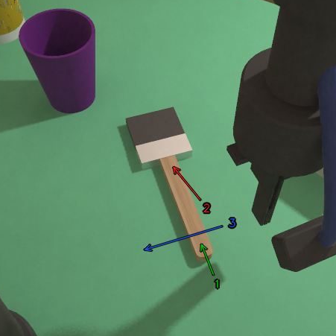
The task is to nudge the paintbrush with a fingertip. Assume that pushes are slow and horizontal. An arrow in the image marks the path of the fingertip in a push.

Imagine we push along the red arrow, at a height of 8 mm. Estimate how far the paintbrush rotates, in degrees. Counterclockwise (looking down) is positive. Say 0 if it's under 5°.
-9
